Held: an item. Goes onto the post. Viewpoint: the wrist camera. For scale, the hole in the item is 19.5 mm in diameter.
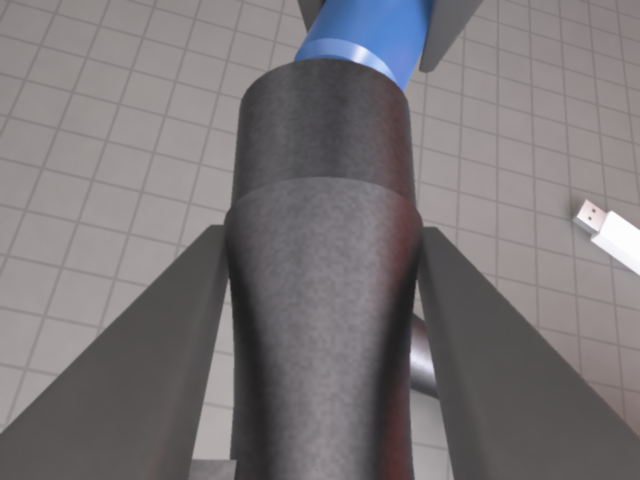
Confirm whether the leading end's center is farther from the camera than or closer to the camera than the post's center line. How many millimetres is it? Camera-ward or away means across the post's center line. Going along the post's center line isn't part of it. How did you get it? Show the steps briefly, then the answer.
Leading end at (324, 117), post at (341, 91)
Gap along the axis ≈ 9.0 mm
Pushed straight on, it lands at (345, 76)
Its miss has a component of 14.9 px closer to the camera
Scale that way ≈ 4.1 px/mm
Offset = 14.9 / 4.1 = 3.6 mm
Final answer: 3.6 mm closer
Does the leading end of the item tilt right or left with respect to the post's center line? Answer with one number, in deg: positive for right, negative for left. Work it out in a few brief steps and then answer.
Leading end at (324, 117)
50 mm back along its center line: (321, 458)
If it were straight, that would be at (168, 426)
The difference has a component of 149.1 px right
At about 8.53 px/mm, that's 149.1 / 8.53 = 17.5 mm
Its rear end leans asin(17.5 / 50) = 20° that way, so its leading end points left
Final answer: -20
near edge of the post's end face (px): (356, 62)
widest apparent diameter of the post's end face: 94 px
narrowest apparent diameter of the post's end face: 61 px
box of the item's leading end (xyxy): [239, 57, 409, 166]
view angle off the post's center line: 50 degrees
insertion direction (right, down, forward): [0.37, -0.81, 0.46]
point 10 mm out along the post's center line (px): (318, 136)
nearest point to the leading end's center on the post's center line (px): (321, 131)
